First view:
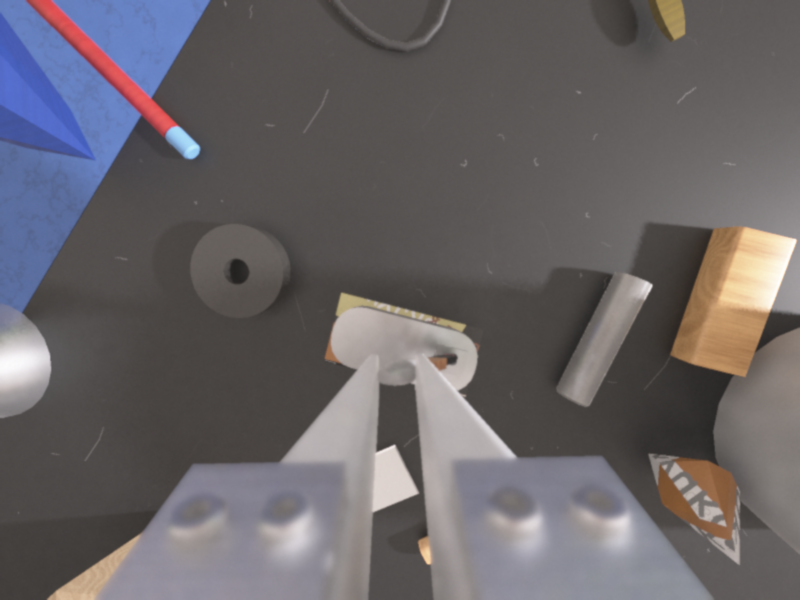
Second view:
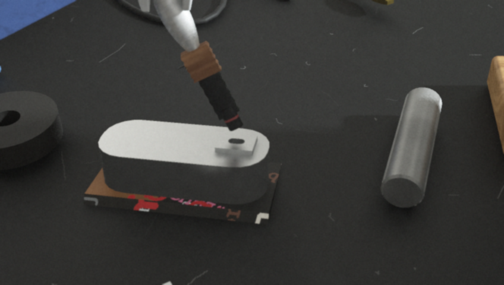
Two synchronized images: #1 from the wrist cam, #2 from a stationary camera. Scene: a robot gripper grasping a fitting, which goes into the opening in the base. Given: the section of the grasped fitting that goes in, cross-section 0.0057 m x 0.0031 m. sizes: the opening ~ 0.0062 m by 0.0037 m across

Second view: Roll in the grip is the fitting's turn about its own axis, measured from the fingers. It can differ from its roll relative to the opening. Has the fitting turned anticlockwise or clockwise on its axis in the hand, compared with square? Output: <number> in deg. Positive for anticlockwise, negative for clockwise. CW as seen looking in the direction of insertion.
-1.3
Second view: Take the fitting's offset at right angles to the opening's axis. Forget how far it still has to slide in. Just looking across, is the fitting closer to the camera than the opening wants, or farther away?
farther away
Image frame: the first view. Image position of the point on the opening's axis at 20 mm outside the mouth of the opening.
[456, 370]
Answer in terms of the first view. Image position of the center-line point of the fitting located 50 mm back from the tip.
[401, 371]
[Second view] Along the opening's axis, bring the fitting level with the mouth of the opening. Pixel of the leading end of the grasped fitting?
[236, 137]
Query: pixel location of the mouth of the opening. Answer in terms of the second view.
[236, 141]
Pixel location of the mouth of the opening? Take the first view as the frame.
[449, 360]
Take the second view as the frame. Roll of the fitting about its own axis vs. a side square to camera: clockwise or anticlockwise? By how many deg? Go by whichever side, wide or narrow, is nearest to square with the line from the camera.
Hard to tell from this view: somewhere between 24.0 deg clockwise and 5.0 deg anticlockwise. A closer look or another angle would help.
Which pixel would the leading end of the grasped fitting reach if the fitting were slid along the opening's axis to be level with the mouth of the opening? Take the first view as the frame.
[450, 355]
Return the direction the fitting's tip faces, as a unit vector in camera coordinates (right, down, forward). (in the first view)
[0.42, 0.05, 0.91]
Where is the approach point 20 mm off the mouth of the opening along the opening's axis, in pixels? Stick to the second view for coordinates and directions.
[235, 92]
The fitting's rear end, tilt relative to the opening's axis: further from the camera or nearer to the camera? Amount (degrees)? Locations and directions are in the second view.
further, 3.6 deg
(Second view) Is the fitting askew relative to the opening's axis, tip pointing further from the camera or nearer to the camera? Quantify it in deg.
nearer, 3.6 deg
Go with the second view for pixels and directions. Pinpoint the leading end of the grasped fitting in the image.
[236, 127]
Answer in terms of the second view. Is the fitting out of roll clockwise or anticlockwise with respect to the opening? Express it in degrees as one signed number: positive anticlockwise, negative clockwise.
15.2
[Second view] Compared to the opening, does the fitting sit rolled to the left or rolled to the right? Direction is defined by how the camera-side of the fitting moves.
right
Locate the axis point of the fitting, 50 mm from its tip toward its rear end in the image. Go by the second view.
[170, 6]
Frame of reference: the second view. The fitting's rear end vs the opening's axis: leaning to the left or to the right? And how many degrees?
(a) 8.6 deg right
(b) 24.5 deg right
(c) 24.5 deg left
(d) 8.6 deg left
c
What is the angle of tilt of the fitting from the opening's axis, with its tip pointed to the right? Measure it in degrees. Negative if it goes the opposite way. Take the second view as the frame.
24.5
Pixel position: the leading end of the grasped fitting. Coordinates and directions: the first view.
[451, 357]
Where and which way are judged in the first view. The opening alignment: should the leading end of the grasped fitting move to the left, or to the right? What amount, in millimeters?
0 mm
